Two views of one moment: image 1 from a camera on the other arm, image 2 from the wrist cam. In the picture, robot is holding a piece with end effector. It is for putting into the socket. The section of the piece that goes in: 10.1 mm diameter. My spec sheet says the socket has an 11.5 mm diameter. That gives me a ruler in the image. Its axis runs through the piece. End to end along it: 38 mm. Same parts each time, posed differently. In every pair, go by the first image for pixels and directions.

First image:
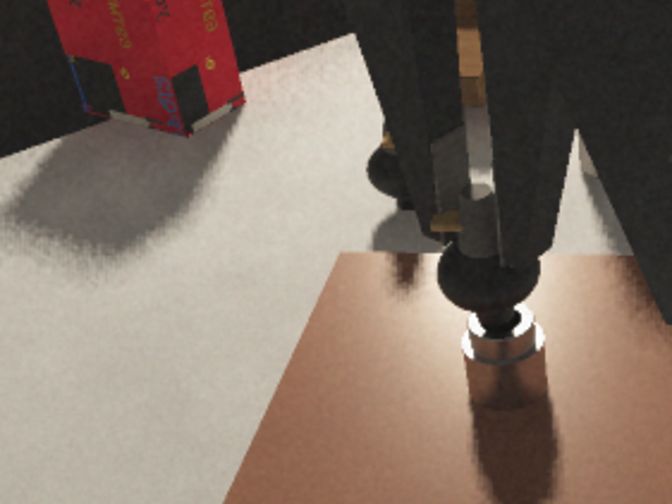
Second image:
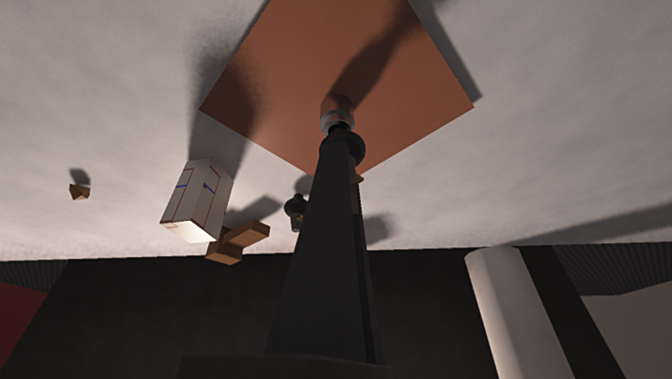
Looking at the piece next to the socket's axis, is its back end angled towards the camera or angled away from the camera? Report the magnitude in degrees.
2 degrees towards

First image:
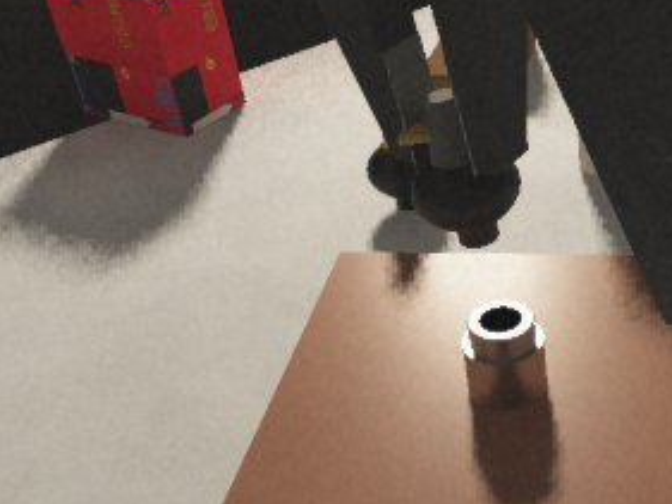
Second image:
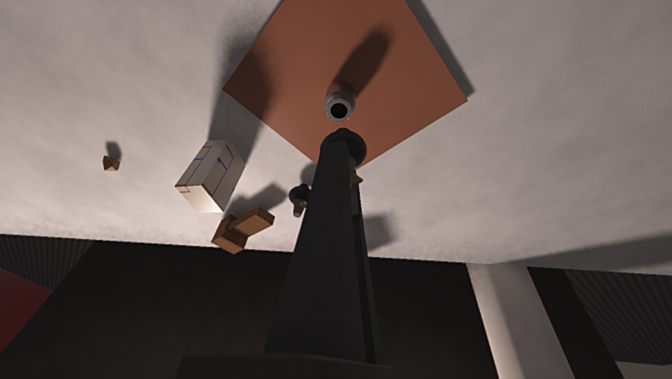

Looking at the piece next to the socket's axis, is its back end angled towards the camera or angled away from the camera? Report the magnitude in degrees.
4 degrees away

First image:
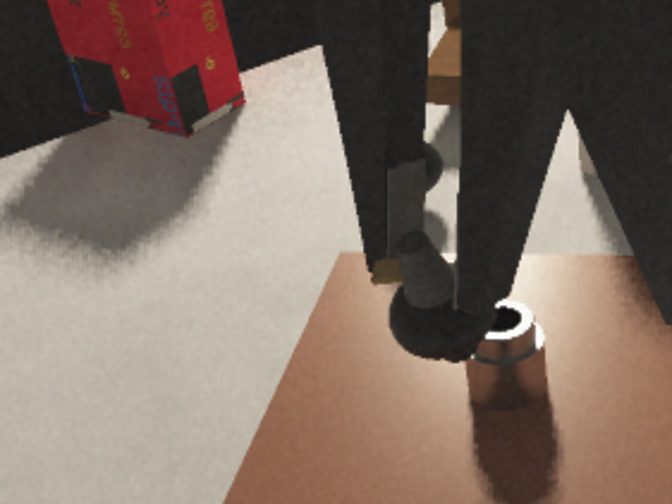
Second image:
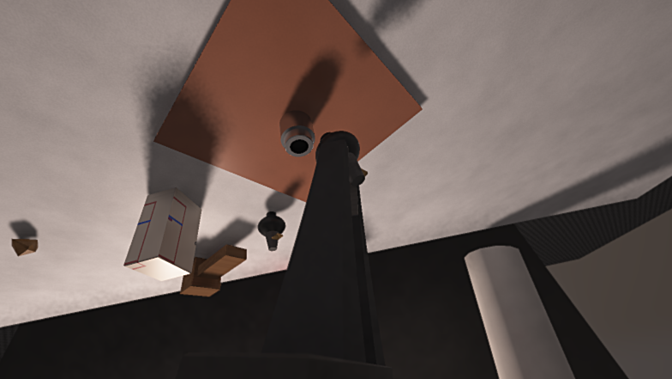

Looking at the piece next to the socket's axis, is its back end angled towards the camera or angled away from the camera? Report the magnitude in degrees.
11 degrees towards

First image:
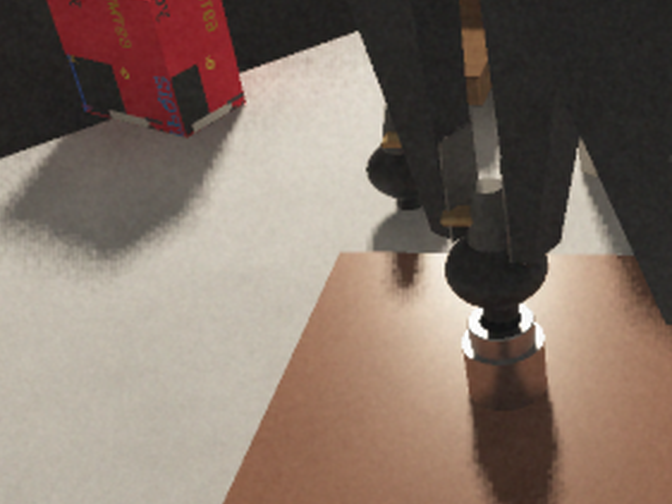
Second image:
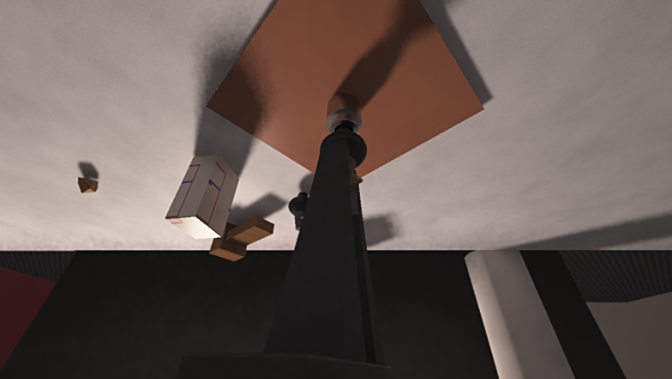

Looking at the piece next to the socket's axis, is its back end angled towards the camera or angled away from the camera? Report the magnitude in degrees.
0 degrees
